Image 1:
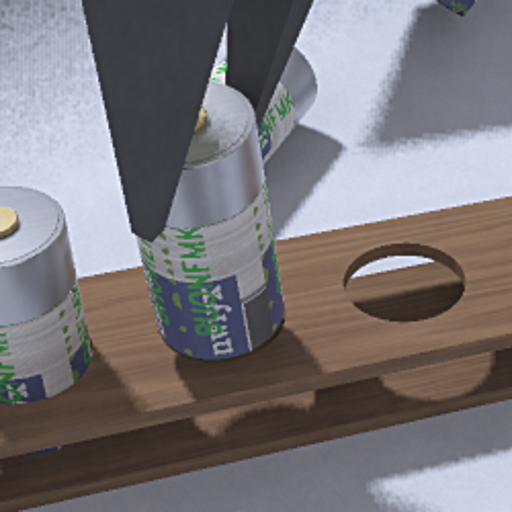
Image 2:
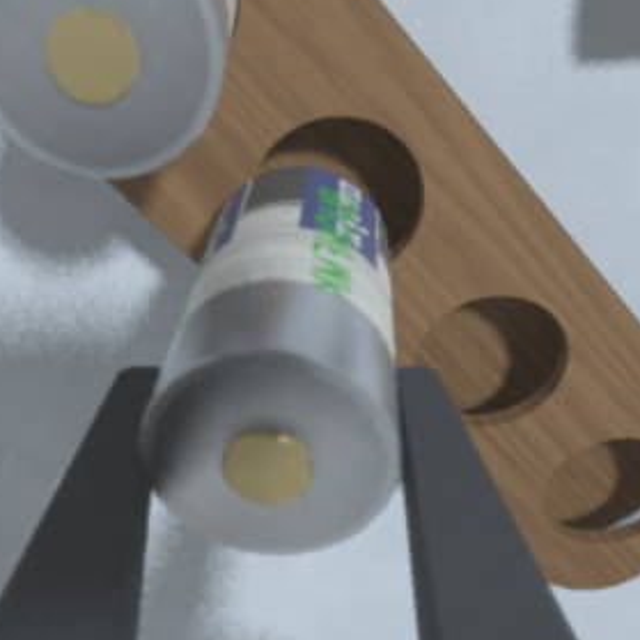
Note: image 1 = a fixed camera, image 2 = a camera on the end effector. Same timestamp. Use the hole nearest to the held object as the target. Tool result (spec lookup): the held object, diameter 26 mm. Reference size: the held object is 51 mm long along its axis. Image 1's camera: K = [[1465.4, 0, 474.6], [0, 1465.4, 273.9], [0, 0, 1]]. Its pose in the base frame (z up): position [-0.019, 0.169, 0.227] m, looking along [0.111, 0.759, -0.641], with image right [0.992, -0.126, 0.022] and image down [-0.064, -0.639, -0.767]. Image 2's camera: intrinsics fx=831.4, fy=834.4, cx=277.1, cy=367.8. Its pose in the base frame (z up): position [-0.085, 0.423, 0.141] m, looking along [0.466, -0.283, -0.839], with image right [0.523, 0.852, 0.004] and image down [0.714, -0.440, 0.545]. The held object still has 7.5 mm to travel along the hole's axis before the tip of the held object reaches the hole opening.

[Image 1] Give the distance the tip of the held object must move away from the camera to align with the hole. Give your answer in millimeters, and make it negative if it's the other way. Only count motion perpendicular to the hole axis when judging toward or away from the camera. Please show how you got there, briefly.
Image 1: tip at (221, 313), hole at (221, 318)
Image 2: tip at (300, 249), hole at (337, 203)
Let g be the gap along the axis, d the offset away from image 1's camera, and s the offset to the right in image 1
s ≈ 0.0 mm
In image 1 it looks 0.9 mm out along the axis: 0.75 g + 0.66 d = 0.9
In image 2 it looks -6.5 mm across the axis (right is positive): 0.91 d + 0.42 s = -6.5
Solving: g = 7.5 mm, d = -7.1 mm
So: 7.1
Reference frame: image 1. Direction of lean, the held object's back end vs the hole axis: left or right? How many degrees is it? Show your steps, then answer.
Tip at (221, 313)
30 mm back along its center line: (199, 204)
If it were straight, that would be at (207, 196)
The difference has a component of 8.7 px left
At about 5.31 px/mm, that's 8.7 / 5.31 = 1.6 mm
Its back end leans asin(1.6 / 30) = 3° that way, so its tip points right
So: Left, 3 degrees
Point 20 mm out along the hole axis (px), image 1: (213, 244)
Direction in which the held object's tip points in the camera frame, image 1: [0.02, 0.71, 0.70]
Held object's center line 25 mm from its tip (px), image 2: (287, 335)
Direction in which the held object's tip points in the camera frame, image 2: [0.09, -0.54, 0.84]
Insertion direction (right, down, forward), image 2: [0.00, -0.54, 0.84]
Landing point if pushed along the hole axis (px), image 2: (298, 229)
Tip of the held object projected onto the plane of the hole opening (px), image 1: (224, 340)
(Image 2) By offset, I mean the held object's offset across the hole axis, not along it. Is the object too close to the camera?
No.
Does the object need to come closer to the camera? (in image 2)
Yes.
